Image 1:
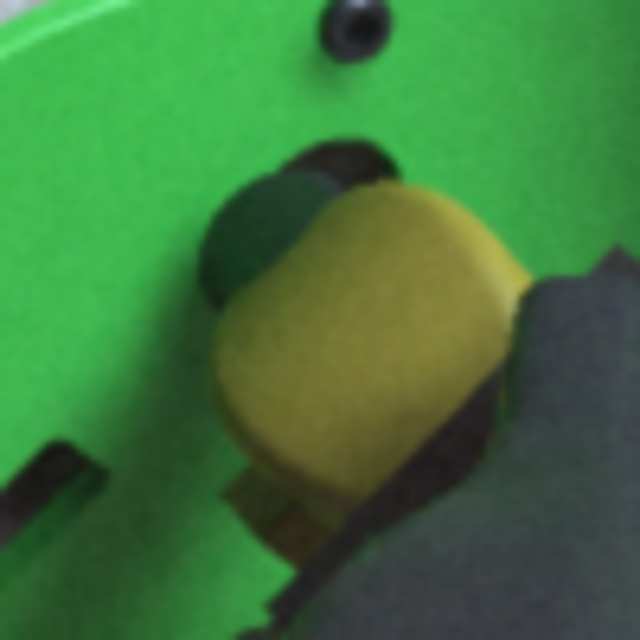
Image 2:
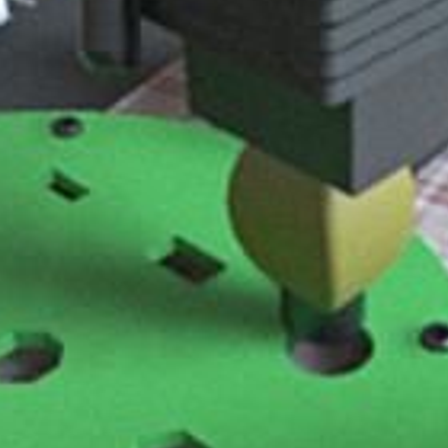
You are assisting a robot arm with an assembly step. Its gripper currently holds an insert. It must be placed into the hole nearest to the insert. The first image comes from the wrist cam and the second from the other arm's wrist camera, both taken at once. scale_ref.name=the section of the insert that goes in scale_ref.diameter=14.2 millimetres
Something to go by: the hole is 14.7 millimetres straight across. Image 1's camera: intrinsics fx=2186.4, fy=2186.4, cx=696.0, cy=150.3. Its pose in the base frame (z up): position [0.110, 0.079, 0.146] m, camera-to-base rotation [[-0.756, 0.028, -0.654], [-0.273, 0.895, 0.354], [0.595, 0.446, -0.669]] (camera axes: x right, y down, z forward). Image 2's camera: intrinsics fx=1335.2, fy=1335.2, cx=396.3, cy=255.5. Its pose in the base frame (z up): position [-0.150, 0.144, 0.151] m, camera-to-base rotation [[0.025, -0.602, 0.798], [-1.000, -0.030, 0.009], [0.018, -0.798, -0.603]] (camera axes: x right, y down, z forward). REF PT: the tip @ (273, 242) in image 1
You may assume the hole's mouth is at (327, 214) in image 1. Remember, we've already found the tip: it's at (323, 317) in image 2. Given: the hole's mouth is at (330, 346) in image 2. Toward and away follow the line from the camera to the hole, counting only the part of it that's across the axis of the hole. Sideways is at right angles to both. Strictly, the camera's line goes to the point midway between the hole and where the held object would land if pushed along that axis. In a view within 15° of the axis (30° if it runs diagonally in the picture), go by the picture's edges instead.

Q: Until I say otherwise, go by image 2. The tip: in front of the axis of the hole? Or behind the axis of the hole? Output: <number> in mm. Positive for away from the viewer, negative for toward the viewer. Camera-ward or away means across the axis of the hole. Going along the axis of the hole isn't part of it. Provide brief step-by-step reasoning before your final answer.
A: Image 2: tip at (323, 317), hole at (330, 346)
Image 1: tip at (273, 242), hole at (327, 214)
Let g be the gap along the axis, d the offset away from image 2's camera, and s the offset to the right in image 2
s ≈ -1.0 mm
In image 2 it looks 4.8 mm out along the axis: 0.76 g + 0.66 d = 4.8
In image 1 it looks -1.5 mm out along the axis: 0.67 g - 0.54 d - 0.51 s = -1.5
Solving: g = 1.5 mm, d = 5.6 mm
=> +5.6
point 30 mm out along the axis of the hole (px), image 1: (521, 402)
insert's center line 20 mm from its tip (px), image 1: (396, 367)
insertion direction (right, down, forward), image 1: [-0.59, -0.45, 0.67]
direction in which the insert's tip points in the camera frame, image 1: [-0.59, -0.45, 0.67]
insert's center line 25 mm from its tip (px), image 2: (320, 192)
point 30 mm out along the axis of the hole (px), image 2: (327, 194)
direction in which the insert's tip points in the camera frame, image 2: [-0.02, 0.80, 0.60]
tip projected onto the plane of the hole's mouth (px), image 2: (323, 324)
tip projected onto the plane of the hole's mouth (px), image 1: (265, 233)
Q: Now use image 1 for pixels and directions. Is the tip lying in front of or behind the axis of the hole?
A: in front
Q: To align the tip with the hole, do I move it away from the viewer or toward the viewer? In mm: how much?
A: away, 3.3 mm
